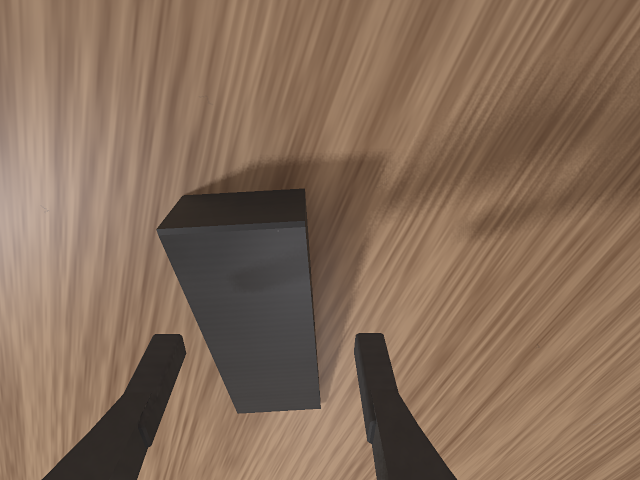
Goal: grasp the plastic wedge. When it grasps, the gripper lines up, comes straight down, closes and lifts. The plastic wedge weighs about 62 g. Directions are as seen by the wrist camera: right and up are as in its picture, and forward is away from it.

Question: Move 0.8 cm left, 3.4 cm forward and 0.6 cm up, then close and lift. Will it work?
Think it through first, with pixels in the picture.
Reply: Open fingertips: (199, 302) and (326, 302)
Their height above the table: 0.5 cm
Way in: clear.
The fingers overlap it by 1.2 cm from their tips.
Width at the pads: 4.2 cm
Once gripped, the pads press on it head-on.
Weight: about 62 g
Center of mass: (258, 305), 0.1 cm horizontally from the middle of where it's gripped
The pads can hold that.
Answer: Yes.
